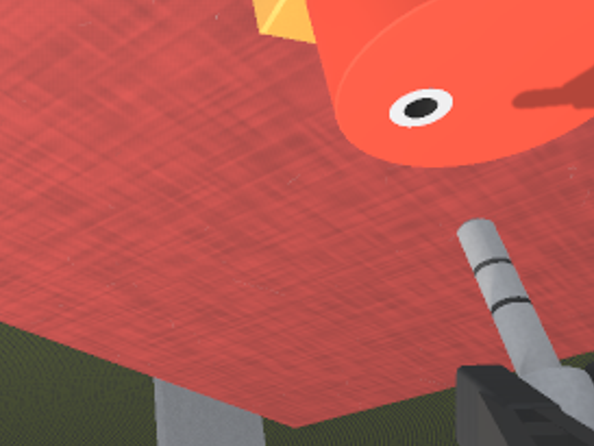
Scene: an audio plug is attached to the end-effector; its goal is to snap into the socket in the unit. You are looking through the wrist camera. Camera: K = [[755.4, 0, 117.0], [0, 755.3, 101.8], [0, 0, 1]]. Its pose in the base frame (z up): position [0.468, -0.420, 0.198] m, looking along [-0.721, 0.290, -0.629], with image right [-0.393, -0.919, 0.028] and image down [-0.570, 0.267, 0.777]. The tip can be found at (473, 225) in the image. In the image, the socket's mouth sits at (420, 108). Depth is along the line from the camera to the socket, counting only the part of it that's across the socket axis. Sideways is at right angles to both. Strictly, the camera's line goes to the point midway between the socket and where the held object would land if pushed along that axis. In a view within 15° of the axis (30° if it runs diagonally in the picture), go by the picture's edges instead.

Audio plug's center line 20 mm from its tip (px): (519, 326)
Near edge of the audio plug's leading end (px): (471, 219)
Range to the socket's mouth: 16.9 cm
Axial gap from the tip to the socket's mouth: 30 mm
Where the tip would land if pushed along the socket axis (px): (426, 98)
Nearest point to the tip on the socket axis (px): (465, 234)
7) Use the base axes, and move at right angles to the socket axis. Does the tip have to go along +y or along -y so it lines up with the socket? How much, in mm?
1 mm +y
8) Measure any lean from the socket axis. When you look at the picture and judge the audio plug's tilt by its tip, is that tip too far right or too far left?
The tip is too far left.
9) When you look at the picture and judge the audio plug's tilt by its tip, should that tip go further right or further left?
The tip should go further right.
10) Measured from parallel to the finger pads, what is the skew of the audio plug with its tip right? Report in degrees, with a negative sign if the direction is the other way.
0.2
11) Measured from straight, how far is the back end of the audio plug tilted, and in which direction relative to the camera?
6.3°, toward the camera
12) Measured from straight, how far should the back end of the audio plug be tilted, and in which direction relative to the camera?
6.3°, away from the camera
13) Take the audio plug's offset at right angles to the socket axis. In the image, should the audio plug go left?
Yes
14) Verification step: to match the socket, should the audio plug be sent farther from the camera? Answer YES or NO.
YES
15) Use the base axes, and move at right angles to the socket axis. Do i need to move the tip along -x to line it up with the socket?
Yes
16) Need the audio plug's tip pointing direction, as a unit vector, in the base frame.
[-0.12, 0.05, -0.99]
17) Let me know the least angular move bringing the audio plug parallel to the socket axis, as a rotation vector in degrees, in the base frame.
[-3, -7, 0]
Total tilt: 7.2 degrees
